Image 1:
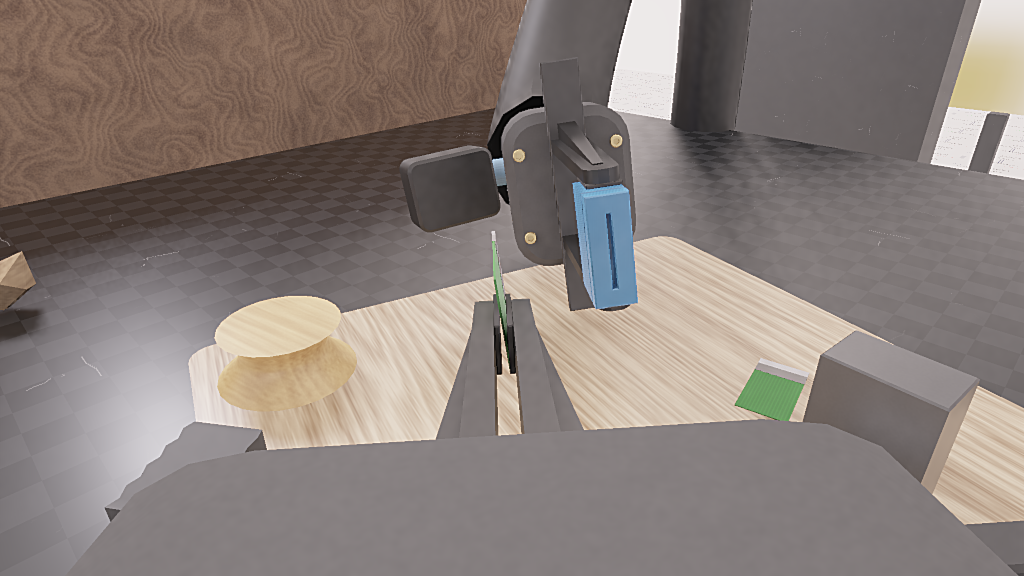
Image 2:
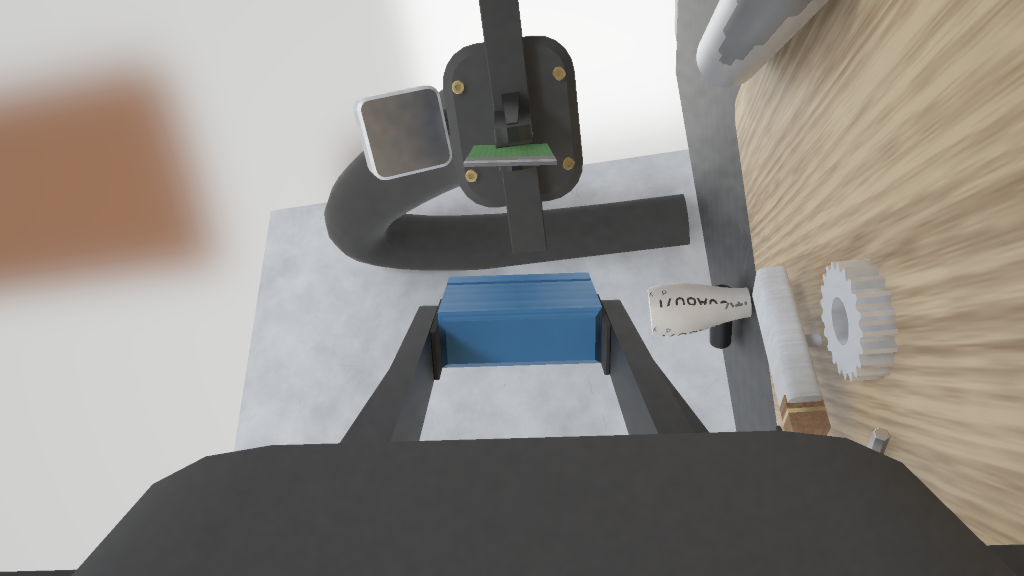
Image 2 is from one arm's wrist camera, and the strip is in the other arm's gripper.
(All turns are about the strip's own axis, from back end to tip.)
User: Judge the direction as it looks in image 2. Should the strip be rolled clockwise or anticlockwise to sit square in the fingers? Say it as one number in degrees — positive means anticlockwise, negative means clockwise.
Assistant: +6

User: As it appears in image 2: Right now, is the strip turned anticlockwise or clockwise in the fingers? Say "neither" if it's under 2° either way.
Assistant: Clockwise

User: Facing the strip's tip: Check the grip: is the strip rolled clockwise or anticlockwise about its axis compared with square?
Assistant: Clockwise

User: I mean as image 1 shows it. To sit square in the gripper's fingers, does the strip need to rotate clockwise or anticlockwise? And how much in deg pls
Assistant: 6° clockwise
